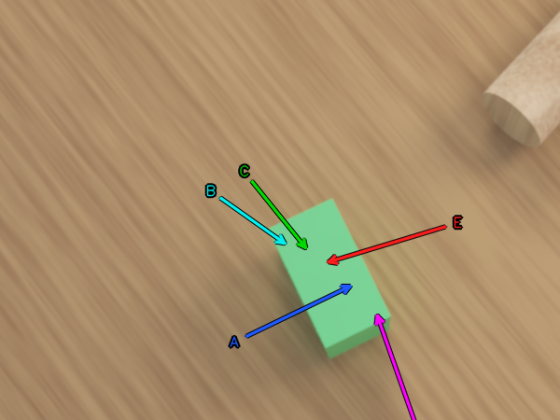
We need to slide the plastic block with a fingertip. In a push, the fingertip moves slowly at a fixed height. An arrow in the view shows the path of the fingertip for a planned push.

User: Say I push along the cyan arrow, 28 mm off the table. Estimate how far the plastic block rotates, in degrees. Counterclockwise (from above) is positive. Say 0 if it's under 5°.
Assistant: 0
